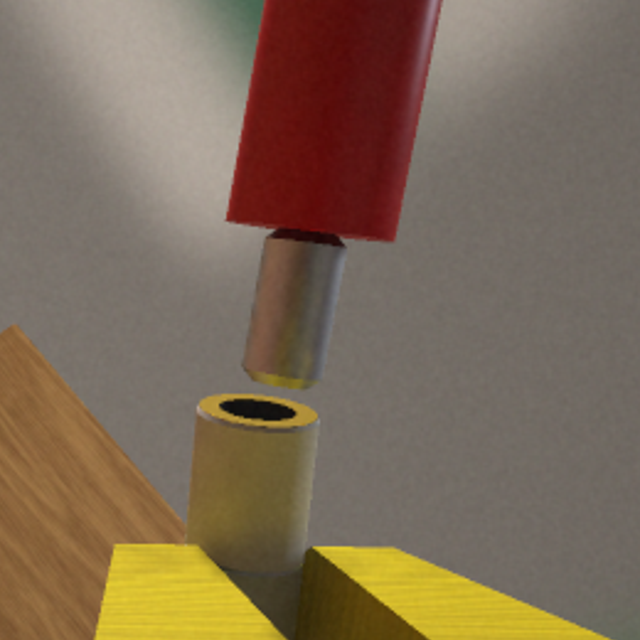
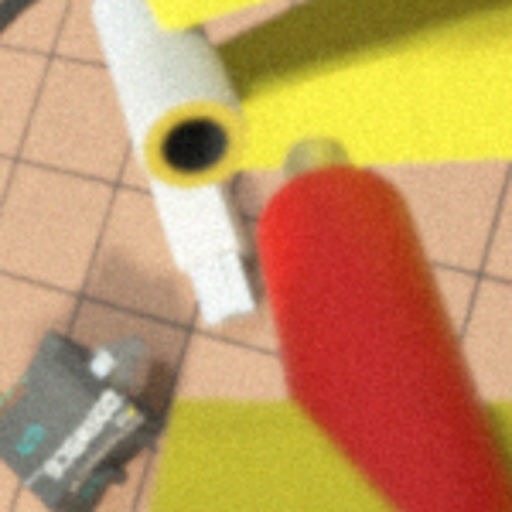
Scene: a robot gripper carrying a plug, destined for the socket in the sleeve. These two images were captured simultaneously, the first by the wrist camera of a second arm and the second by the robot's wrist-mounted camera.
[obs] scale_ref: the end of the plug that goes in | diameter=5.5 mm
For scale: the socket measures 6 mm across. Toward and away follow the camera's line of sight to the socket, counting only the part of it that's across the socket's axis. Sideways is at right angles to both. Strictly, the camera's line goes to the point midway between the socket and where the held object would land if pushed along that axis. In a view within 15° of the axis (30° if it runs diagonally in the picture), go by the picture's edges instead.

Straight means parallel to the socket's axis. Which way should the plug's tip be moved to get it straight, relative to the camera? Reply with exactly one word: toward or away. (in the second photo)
toward
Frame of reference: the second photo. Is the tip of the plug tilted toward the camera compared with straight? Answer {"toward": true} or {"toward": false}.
{"toward": false}
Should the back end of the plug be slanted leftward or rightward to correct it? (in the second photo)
It should be slanted rightward.
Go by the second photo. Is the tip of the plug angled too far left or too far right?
Too far right
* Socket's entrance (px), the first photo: (257, 410)
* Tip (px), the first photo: (279, 384)
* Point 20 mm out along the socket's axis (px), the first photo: (282, 159)
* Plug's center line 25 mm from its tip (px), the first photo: (345, 28)
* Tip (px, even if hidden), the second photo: (315, 159)
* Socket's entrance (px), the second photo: (194, 145)
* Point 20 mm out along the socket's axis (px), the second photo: (250, 294)
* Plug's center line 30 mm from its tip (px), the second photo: (378, 387)
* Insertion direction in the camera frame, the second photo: [-0.03, -0.53, 0.85]
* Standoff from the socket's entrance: 4.6 mm
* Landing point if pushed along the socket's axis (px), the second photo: (300, 129)
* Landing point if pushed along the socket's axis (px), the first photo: (272, 444)
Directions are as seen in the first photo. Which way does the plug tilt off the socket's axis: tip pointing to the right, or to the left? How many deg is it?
Left, 4 degrees
